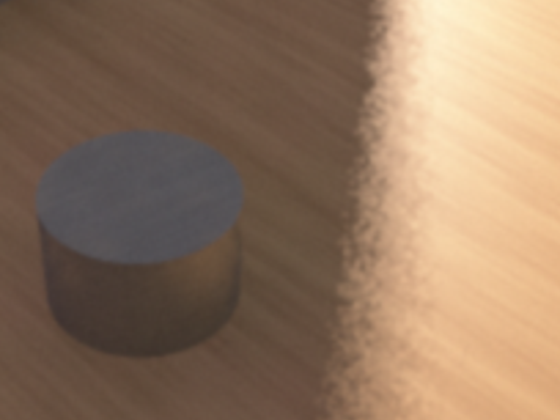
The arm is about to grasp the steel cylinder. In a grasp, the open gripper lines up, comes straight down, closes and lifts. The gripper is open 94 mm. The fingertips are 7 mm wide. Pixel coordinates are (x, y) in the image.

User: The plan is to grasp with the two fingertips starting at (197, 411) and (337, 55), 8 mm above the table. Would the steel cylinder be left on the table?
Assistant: Yes
